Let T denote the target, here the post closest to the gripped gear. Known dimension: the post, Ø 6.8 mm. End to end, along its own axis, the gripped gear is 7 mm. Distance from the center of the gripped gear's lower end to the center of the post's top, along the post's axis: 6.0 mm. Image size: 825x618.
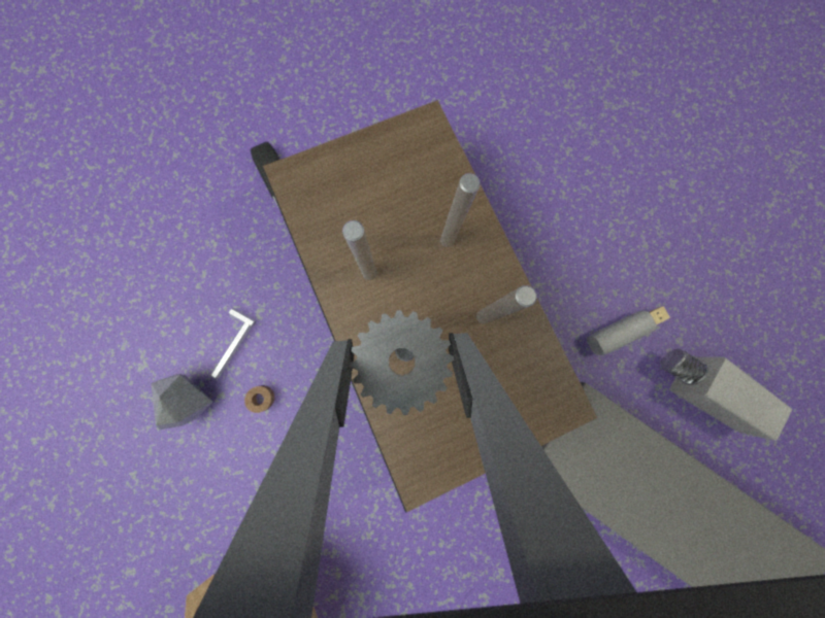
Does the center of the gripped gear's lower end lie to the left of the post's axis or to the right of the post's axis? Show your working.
Leading end at [402, 361], post at [406, 350]
Gap along the axis ≈ 6.0 mm
Pushed straight on, it lands at [402, 361]
Its miss has a component of 3.9 px to the left
Scale that way ≈ 3.29 px/mm
Offset = 3.9 / 3.29 = 1.2 mm
=> left

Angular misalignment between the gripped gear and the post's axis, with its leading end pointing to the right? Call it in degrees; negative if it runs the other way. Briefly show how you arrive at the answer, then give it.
Leading end at [402, 361]
10 mm back along its center line: [402, 361]
If it were straight, that would be at [402, 361]
The difference has a component of 0.0 px to the left
At about 3.93 px/mm, that's 0.0 / 3.93 = 0.0 mm
Its tail end leans asin(0.0 / 10) = 0° that way
=> 0

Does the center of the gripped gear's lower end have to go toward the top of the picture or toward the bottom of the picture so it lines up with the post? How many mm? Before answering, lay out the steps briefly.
Leading end at [402, 361], post at [406, 350]
Gap along the axis ≈ 6.0 mm
Pushed straight on, it lands at [402, 361]
Its miss has a component of 11.0 px toward the bottom of the picture
Scale that way ≈ 3.32 px/mm
Offset = 11.0 / 3.32 = 3.3 mm
=> up, 3.3 mm

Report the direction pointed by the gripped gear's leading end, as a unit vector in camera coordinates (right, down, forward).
[-0.03, 0.14, 0.99]
